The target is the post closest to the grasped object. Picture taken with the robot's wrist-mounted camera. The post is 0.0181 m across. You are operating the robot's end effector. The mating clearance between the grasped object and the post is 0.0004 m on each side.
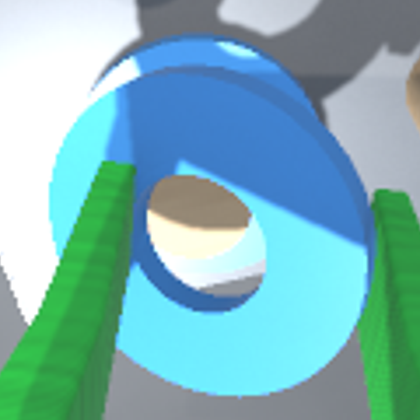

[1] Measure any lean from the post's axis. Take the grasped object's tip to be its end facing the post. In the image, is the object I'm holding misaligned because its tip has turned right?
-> Yes
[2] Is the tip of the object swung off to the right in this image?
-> Yes.
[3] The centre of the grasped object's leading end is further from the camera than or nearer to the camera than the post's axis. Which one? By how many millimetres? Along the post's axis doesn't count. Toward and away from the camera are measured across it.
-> 7.6 mm nearer
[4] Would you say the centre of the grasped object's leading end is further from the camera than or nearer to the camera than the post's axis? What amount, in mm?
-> 7.6 mm nearer
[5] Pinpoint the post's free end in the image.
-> (193, 207)
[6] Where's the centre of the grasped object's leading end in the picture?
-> (212, 230)
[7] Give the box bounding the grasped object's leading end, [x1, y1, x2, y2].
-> [68, 64, 377, 376]
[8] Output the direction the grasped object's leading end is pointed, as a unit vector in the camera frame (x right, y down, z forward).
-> [0.38, -0.36, 0.85]
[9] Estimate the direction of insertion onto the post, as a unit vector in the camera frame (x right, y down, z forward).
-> [-0.01, -0.42, 0.91]
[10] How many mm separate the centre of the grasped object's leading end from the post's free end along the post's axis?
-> 22.5 mm
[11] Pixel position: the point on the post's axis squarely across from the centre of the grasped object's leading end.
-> (186, 280)
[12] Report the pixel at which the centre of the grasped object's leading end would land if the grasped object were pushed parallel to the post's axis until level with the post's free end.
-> (215, 163)
